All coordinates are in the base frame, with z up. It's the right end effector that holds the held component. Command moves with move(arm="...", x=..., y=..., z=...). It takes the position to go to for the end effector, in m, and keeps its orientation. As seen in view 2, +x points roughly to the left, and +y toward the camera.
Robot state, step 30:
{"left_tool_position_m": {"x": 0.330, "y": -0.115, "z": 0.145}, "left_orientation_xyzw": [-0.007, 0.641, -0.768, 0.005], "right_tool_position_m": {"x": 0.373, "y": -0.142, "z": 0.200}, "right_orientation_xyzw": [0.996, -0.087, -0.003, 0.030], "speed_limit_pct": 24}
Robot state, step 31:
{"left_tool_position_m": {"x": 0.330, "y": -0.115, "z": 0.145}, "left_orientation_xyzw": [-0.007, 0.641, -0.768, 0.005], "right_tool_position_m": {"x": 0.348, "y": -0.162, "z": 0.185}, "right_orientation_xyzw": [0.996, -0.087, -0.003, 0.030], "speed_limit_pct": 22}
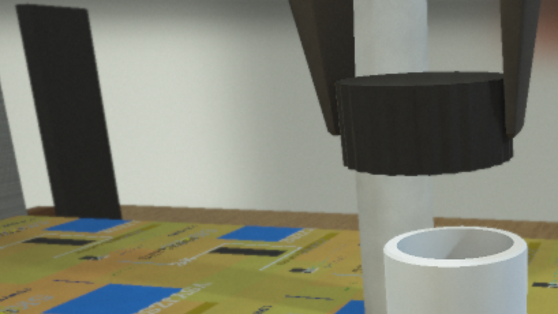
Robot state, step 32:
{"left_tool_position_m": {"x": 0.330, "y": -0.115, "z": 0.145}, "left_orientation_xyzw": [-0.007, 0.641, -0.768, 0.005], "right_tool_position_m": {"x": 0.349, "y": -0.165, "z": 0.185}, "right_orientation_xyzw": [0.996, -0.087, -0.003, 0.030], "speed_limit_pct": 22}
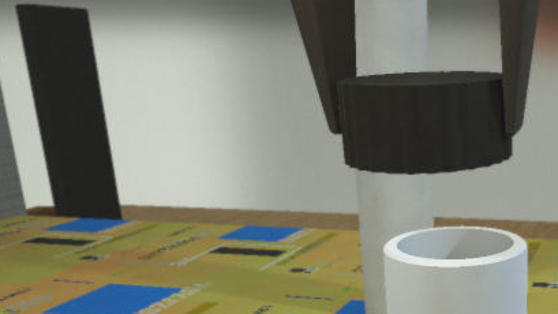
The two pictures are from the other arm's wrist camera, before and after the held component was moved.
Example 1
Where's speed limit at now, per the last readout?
22%

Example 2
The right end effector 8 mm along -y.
move(arm="right", x=0.349, y=-0.173, z=0.185)
